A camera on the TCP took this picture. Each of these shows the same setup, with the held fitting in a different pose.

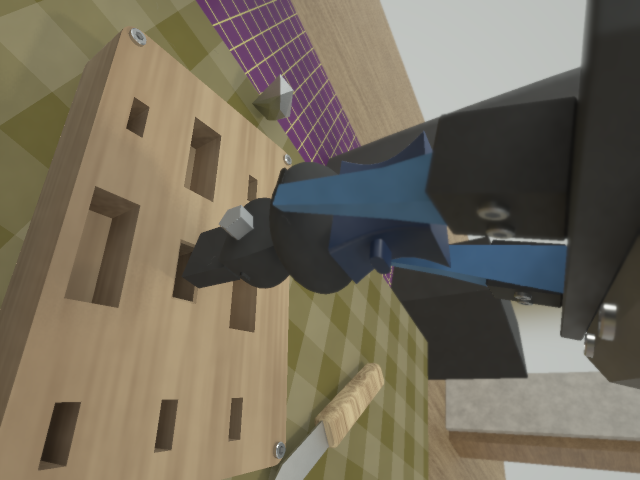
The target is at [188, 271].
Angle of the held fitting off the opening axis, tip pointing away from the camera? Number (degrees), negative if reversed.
-1
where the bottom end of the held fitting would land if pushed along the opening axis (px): [191, 262]
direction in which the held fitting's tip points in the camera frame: [-0.84, 0.22, 0.49]

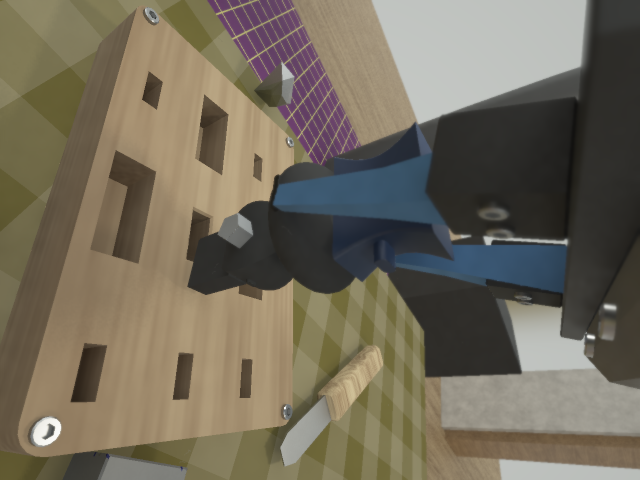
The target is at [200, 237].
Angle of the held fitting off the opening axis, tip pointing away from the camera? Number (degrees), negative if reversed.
0
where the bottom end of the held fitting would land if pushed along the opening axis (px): [196, 268]
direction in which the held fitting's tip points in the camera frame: [-0.82, 0.26, 0.50]

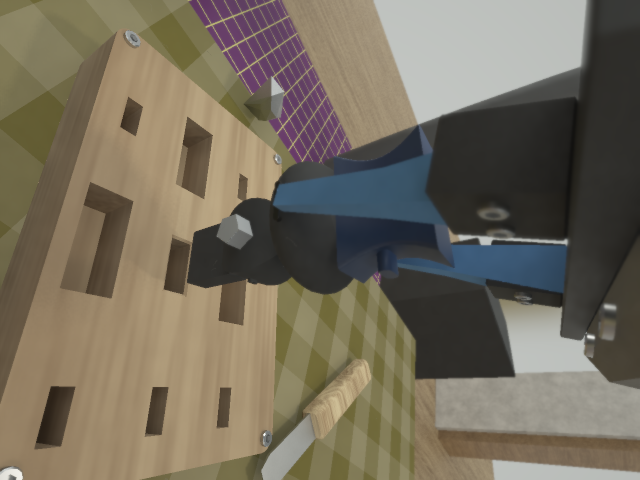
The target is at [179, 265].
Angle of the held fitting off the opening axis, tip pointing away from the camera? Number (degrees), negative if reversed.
0
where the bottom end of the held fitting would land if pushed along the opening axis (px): [179, 265]
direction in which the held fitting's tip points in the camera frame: [-0.84, 0.22, 0.49]

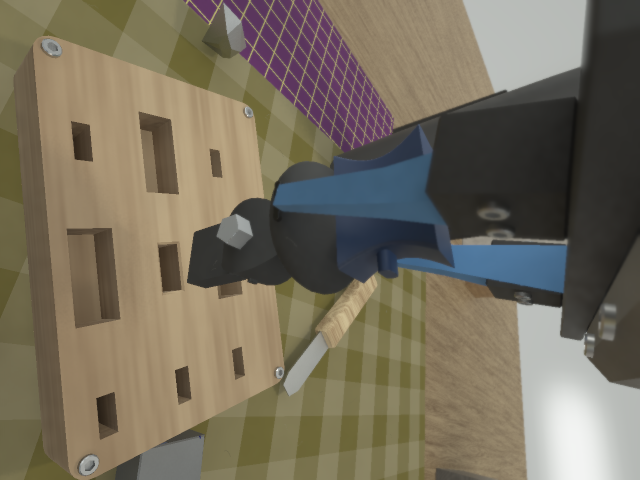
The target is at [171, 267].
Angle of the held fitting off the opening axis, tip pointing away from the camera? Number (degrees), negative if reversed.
-8
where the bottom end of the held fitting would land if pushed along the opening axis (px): [158, 266]
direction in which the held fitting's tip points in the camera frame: [-0.84, 0.22, 0.49]

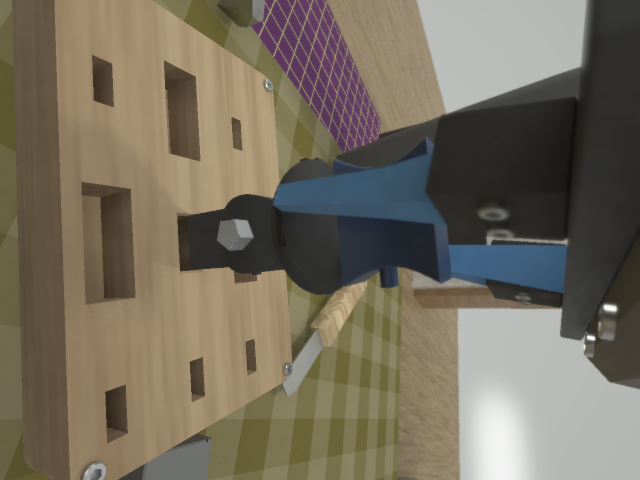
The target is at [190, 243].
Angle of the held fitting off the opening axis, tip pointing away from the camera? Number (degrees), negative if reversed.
0
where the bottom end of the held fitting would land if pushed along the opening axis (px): [190, 243]
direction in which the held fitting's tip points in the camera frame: [-0.86, 0.09, 0.51]

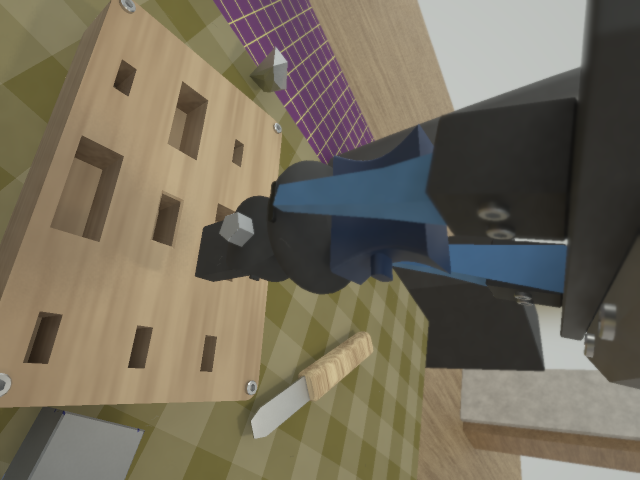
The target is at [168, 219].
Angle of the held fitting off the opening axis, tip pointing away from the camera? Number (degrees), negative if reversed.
0
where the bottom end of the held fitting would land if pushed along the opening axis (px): [177, 261]
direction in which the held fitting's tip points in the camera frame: [-0.80, 0.18, 0.57]

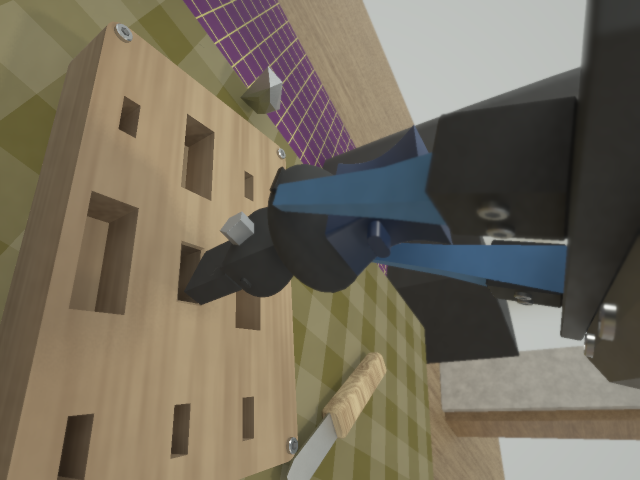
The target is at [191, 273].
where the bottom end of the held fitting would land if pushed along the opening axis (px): [199, 278]
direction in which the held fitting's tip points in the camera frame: [-0.81, 0.34, 0.48]

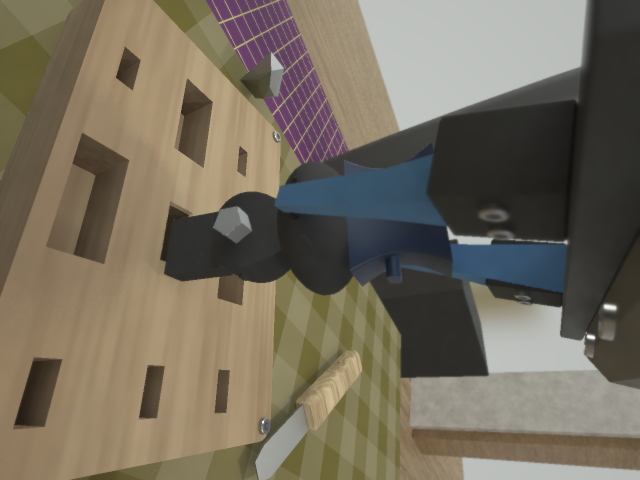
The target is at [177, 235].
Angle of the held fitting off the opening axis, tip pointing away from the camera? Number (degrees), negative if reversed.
-8
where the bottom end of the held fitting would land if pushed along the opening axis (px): [174, 251]
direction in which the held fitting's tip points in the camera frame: [-0.94, 0.14, 0.30]
